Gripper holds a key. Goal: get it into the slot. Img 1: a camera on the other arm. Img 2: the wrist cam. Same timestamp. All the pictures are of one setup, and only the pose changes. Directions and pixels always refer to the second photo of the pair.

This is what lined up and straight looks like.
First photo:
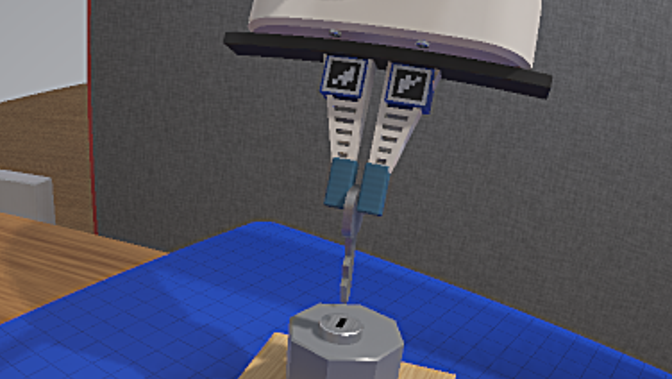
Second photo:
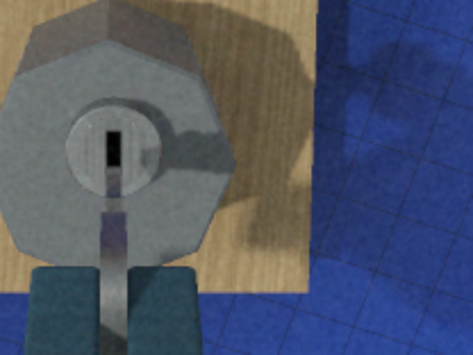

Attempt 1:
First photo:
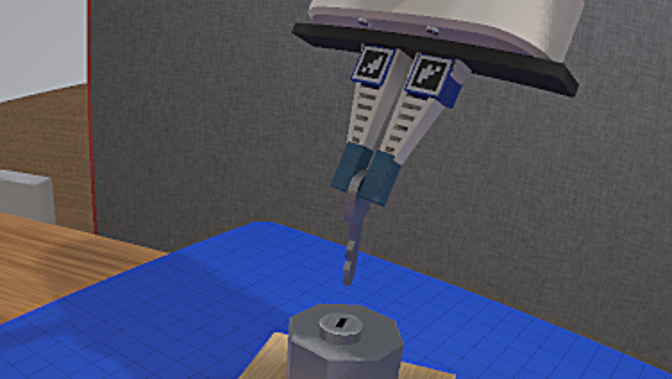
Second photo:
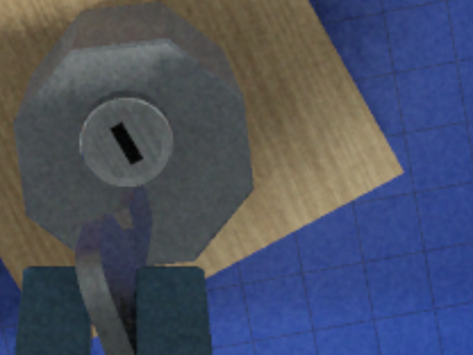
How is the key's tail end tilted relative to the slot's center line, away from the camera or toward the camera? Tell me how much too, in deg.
toward, 3°
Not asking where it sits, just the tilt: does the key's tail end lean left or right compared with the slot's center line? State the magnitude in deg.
left, 5°
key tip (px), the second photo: (138, 193)
